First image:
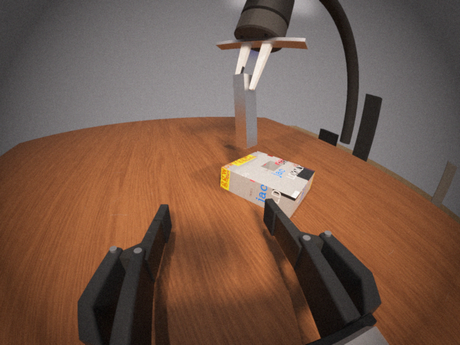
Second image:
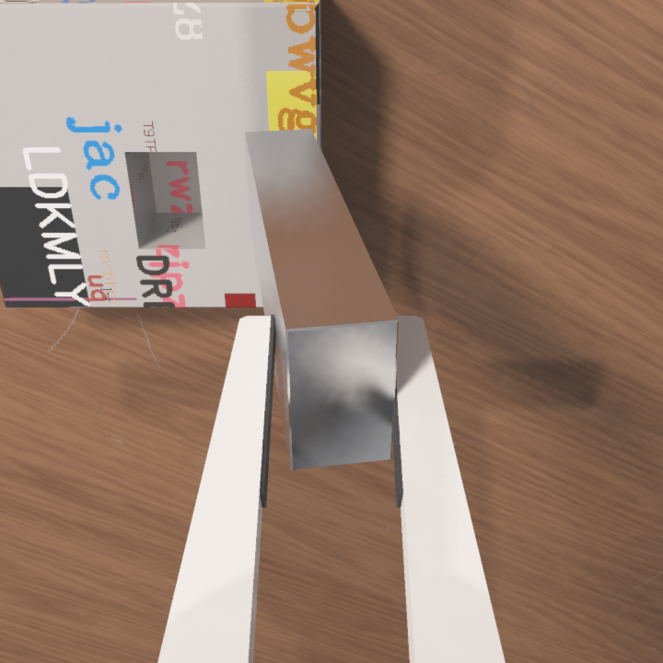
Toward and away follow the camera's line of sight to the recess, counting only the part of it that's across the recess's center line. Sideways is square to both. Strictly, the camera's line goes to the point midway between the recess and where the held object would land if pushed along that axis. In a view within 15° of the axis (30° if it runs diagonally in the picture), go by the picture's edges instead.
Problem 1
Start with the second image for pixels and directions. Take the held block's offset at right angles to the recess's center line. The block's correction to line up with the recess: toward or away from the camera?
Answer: Away
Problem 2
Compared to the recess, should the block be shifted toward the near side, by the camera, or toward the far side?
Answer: Toward the far side, 24.5 mm.
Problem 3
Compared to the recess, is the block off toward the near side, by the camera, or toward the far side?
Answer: Toward the near side, 24.5 mm.
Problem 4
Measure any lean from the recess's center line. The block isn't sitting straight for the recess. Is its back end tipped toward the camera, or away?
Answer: Toward
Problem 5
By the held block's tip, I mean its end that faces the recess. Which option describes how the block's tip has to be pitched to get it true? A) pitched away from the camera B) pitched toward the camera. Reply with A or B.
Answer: B
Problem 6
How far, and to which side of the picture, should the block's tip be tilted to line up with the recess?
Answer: 8° to the right
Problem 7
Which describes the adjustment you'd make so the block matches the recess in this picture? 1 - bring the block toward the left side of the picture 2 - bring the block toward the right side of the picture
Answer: 1
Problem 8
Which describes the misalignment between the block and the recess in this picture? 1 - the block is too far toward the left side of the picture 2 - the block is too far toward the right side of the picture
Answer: 2
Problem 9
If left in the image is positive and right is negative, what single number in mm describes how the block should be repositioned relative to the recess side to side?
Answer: +25.2 mm
